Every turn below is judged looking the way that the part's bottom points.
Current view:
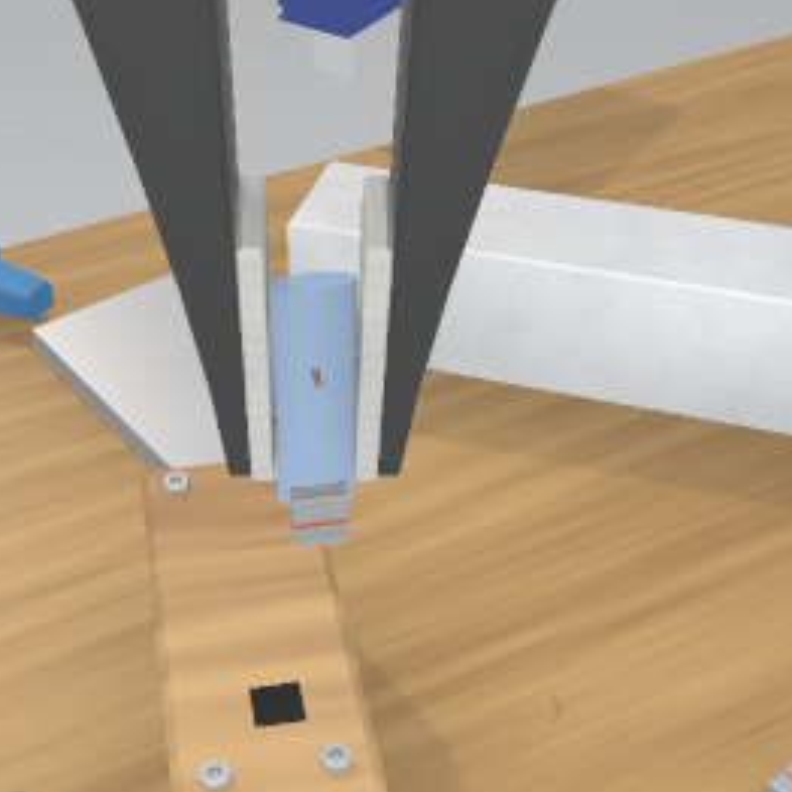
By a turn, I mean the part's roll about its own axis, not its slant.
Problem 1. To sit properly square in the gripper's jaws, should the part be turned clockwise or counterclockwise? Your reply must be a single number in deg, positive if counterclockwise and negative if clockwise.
-8
